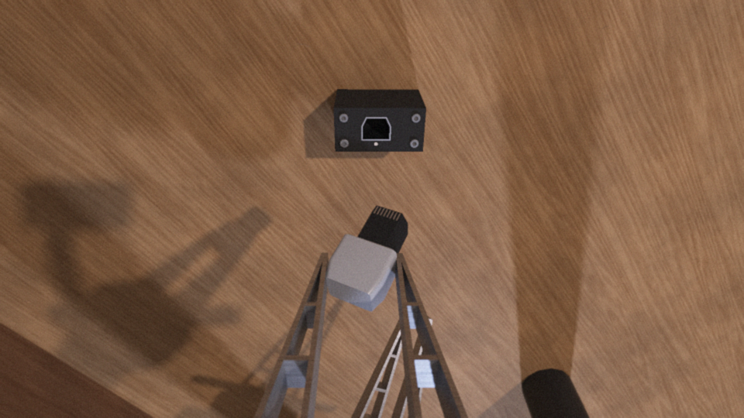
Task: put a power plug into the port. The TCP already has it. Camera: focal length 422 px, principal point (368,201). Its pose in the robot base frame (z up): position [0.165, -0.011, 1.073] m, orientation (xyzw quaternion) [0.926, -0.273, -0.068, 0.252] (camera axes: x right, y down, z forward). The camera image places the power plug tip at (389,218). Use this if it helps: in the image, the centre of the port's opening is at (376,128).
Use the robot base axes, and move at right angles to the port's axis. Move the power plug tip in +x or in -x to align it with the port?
-x

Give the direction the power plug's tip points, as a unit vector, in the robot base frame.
[0.54, 0.04, -0.84]

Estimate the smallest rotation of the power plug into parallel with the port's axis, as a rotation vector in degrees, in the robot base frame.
[-3, 33, 0]

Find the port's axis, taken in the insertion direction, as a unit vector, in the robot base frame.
[0.00, 0.00, -1.00]

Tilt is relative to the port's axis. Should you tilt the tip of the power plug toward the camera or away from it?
away

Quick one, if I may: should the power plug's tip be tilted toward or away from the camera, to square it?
Away

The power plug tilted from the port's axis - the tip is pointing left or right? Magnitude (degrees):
Right, 27.4°

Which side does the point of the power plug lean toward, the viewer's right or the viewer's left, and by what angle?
The viewer's right, 27.4°

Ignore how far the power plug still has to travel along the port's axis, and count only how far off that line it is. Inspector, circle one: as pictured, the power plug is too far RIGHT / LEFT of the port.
Right

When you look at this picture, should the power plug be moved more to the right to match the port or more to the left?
left
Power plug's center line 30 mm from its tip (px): (354,284)
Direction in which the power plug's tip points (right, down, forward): [0.42, -0.71, 0.56]
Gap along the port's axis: 94 mm
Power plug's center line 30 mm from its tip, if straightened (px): (395,270)
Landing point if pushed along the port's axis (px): (380,129)
